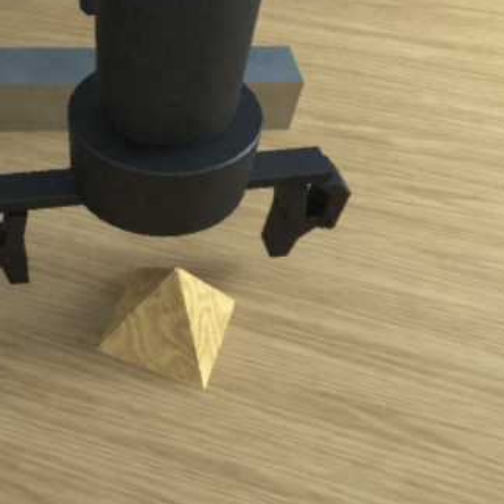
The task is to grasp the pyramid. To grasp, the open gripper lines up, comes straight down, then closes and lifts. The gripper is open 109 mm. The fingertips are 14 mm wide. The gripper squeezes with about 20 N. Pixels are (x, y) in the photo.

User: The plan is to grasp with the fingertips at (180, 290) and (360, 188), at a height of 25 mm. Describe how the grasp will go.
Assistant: A finger hits the pyramid on the way in.
